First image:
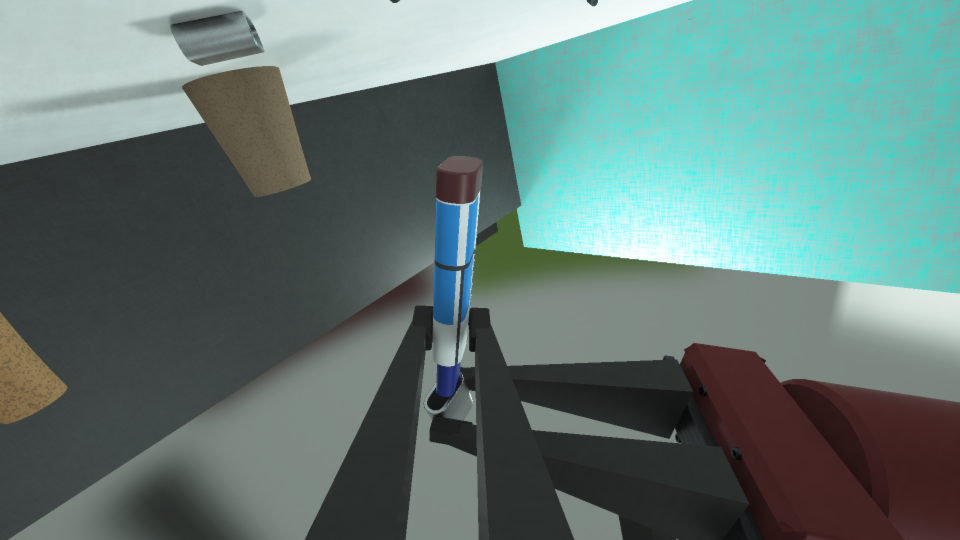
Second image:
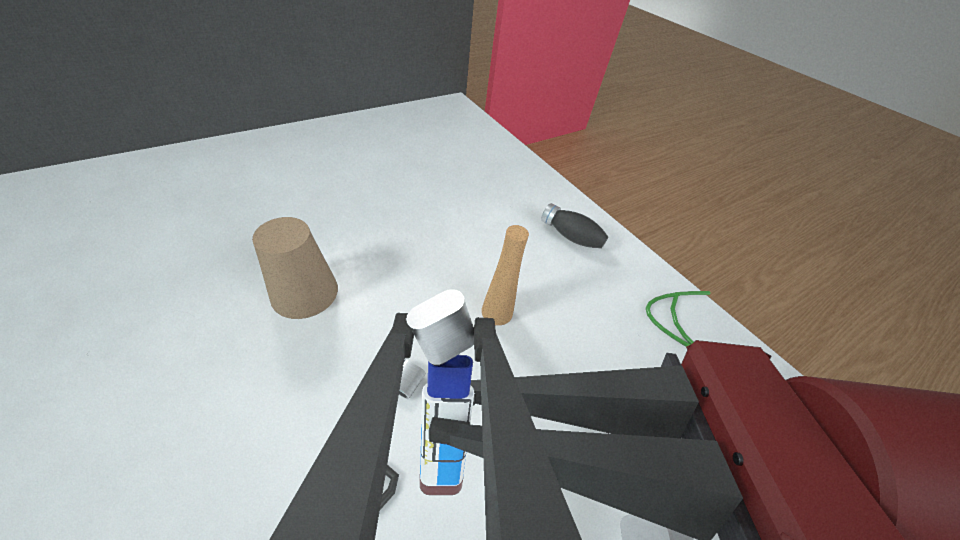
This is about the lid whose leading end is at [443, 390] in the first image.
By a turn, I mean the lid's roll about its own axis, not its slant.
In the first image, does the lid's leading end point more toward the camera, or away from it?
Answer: Toward
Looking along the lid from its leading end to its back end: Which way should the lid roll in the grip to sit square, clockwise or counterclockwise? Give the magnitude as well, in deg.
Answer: 27 degrees counterclockwise
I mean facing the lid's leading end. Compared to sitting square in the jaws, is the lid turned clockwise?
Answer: Yes
